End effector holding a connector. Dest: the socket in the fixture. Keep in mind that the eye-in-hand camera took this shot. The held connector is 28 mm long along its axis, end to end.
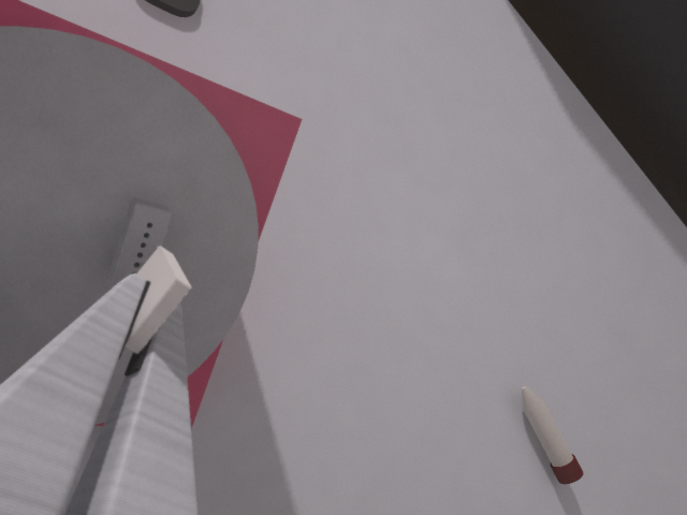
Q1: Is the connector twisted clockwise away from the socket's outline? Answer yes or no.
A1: Yes
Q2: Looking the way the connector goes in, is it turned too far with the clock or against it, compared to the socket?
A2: With it
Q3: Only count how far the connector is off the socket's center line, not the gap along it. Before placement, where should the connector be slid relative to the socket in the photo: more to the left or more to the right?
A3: It should be slid more to the right.
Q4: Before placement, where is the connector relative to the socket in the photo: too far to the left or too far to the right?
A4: It's too far to the left.
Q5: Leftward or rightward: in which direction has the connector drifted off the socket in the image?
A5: Leftward
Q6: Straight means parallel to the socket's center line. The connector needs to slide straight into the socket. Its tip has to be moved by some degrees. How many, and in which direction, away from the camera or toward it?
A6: 2 degrees, toward the camera.
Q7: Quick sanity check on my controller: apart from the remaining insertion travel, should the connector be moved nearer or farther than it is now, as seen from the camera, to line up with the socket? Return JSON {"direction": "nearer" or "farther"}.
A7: {"direction": "nearer"}
